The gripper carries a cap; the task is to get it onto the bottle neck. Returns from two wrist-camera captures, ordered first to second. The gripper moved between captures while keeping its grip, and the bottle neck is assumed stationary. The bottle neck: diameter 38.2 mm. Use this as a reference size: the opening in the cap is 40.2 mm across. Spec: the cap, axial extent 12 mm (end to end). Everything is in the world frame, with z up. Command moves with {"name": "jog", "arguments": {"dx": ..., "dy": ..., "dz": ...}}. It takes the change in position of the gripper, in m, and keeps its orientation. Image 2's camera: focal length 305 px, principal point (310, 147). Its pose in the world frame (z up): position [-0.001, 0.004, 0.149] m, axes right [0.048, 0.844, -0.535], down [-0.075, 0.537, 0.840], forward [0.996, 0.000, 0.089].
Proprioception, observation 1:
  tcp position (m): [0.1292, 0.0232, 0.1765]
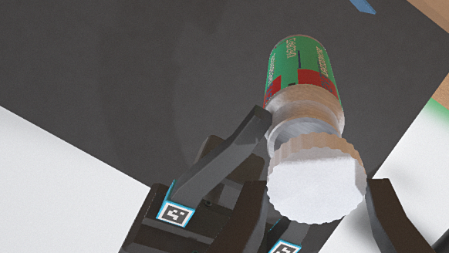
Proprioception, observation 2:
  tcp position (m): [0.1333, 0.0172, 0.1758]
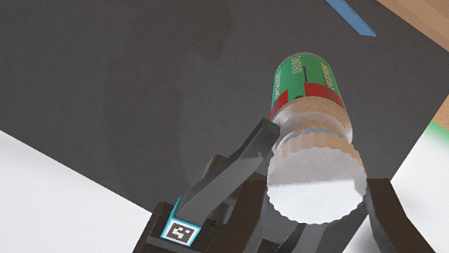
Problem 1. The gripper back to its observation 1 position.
{"name": "jog", "arguments": {"dx": -0.0041, "dy": 0.0060, "dz": 0.0007}}

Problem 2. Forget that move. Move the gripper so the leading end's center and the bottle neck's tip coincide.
{"name": "jog", "arguments": {"dx": 0.0095, "dy": -0.0035, "dz": -0.0034}}
